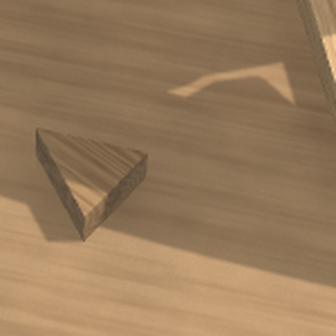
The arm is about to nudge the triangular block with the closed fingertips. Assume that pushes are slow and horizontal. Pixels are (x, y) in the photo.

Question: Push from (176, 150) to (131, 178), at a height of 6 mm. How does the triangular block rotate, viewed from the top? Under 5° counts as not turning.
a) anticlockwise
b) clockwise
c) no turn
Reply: b

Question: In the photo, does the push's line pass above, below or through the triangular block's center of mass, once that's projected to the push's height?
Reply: Below it
